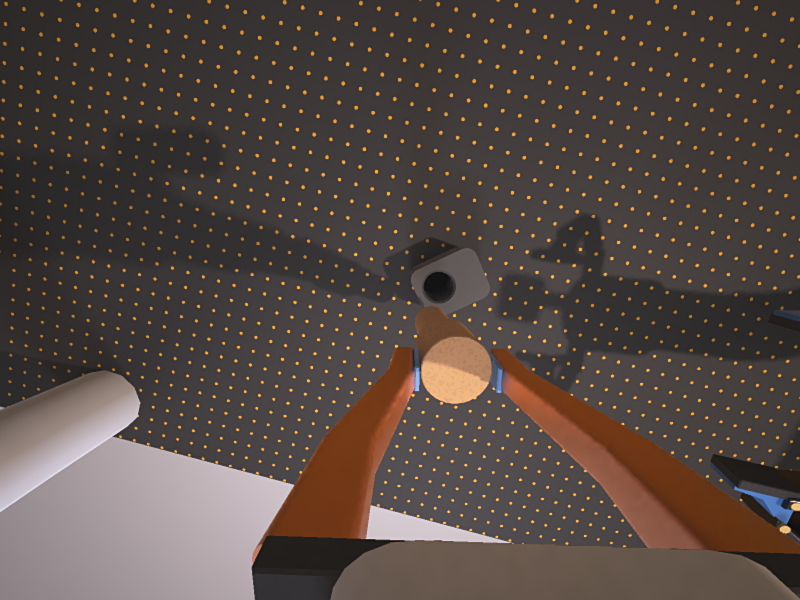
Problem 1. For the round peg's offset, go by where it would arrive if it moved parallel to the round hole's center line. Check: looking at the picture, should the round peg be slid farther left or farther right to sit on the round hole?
Farther right
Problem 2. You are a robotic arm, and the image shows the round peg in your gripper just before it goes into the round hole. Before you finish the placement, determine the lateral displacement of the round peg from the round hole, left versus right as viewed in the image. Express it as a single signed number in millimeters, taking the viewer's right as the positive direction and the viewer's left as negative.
-8.0 mm
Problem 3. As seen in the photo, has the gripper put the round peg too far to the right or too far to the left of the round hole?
It has put it too far to the left.
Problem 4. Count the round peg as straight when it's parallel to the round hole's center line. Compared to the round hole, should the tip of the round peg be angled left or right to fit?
Right.
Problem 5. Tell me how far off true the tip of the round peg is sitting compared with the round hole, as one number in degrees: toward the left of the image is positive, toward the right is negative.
3.7°
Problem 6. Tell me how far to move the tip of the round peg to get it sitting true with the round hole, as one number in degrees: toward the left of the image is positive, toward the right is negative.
-3.7°
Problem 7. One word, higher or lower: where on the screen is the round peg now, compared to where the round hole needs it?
lower
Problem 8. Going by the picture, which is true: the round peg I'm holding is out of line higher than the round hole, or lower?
lower
